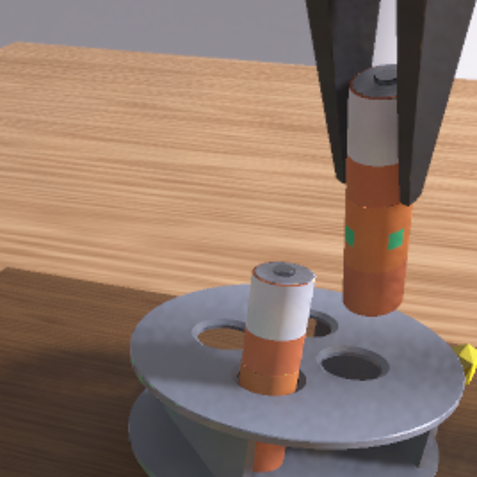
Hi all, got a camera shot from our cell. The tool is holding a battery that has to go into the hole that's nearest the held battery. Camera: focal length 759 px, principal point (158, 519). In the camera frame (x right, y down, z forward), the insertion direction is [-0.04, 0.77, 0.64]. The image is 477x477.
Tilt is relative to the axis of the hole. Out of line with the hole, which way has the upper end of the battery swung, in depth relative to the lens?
Toward the lens
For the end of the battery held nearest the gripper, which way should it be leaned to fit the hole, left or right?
right
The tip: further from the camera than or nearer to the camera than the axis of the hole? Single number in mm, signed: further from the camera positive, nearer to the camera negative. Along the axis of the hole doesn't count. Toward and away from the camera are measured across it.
1.5
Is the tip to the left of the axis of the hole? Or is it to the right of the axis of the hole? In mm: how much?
Right, 1.7 mm
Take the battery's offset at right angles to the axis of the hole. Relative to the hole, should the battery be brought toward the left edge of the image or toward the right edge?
It should be brought toward the left edge.
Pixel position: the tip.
(372, 298)
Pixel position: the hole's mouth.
(352, 362)
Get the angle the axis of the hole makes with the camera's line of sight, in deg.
63.6°
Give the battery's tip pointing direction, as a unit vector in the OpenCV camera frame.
[0.17, 0.60, 0.78]
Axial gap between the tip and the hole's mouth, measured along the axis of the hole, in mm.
21.7 mm
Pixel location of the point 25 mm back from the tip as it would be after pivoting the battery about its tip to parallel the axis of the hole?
(391, 216)
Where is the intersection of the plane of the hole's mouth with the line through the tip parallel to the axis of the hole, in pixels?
(358, 361)
